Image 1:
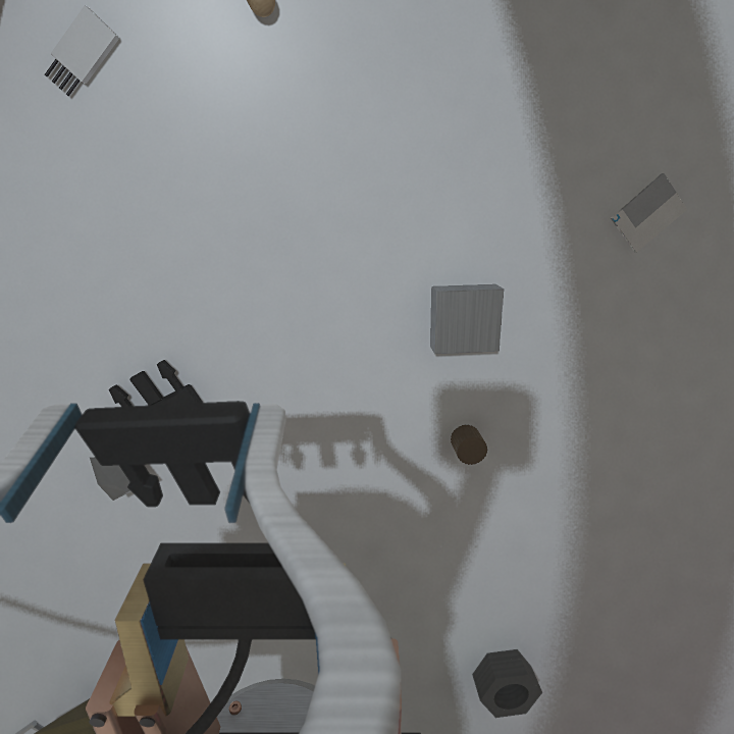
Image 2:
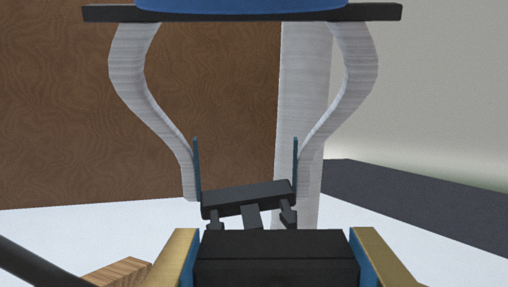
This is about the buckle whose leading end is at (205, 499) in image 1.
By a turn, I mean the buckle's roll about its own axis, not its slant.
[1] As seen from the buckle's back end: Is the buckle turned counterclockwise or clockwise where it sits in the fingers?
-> clockwise

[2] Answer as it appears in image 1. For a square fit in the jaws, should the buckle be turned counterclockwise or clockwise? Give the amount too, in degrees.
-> counterclockwise, 5°

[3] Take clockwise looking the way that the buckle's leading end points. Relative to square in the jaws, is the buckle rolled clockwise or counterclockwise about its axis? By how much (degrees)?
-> clockwise, 5°
